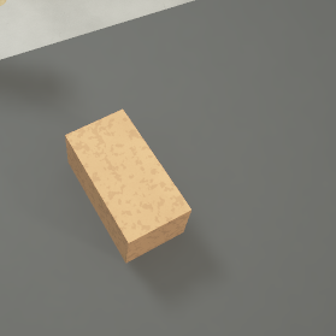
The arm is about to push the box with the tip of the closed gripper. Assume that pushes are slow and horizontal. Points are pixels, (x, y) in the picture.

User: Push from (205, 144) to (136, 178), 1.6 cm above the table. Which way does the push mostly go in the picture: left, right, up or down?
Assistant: left

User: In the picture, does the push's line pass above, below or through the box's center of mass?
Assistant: Through it

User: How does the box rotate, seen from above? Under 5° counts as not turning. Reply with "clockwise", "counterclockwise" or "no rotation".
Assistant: no rotation
